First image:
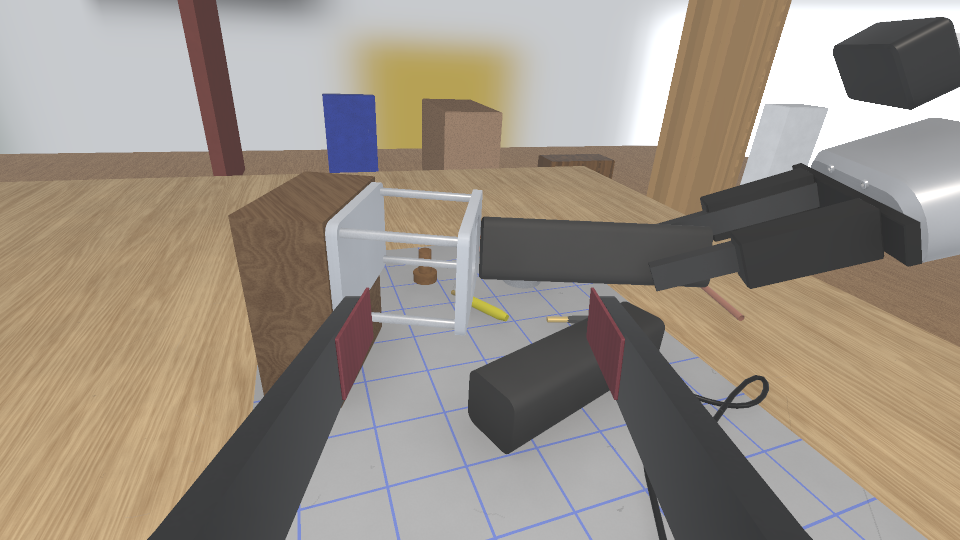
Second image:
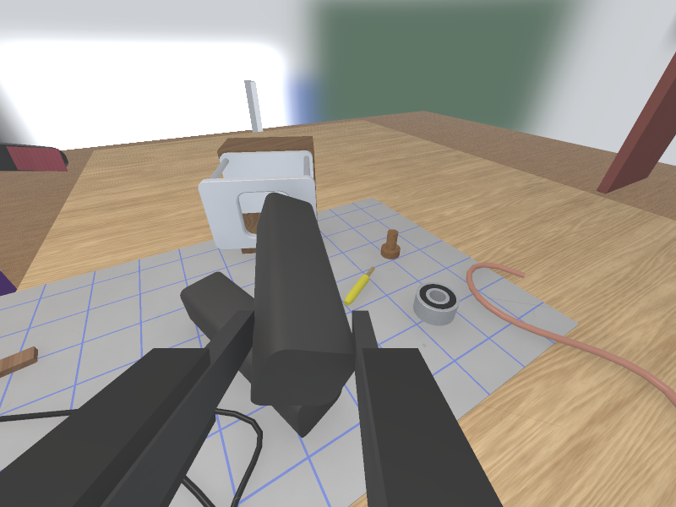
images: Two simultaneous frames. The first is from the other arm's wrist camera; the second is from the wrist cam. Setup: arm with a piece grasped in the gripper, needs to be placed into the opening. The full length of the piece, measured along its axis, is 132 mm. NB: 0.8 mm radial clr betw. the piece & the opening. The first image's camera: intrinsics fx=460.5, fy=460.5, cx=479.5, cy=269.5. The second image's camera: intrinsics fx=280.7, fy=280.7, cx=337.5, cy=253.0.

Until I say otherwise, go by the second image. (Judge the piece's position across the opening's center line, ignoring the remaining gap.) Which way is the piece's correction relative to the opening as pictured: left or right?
Left

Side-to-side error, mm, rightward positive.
14.0 mm

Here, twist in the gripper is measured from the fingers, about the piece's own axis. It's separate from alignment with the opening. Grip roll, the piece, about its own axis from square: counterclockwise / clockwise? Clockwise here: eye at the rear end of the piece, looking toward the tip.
Clockwise

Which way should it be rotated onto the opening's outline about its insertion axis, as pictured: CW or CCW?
CCW

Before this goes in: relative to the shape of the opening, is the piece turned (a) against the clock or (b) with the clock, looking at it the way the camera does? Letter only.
b

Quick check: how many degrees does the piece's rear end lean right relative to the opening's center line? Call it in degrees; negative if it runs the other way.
6

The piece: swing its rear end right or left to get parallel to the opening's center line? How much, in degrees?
6° left
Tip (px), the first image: (481, 247)
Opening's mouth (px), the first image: (475, 254)
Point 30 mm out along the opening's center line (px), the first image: (527, 258)
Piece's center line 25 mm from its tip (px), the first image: (522, 249)
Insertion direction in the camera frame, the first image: [-1.00, -0.08, 0.05]
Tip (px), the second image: (284, 218)
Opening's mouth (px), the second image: (266, 215)
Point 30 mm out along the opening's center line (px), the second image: (261, 236)
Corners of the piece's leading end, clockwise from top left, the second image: (267, 190), (315, 204), (299, 242), (254, 232)
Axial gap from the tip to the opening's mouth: 2.5 mm
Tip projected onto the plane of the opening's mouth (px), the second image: (285, 216)
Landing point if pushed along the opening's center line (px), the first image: (477, 247)

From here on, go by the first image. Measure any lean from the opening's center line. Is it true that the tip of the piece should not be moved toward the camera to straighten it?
Yes

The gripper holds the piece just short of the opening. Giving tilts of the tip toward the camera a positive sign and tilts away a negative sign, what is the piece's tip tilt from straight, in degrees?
+6°

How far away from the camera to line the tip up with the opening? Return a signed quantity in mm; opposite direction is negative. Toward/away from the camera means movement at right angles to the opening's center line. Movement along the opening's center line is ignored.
-13.5
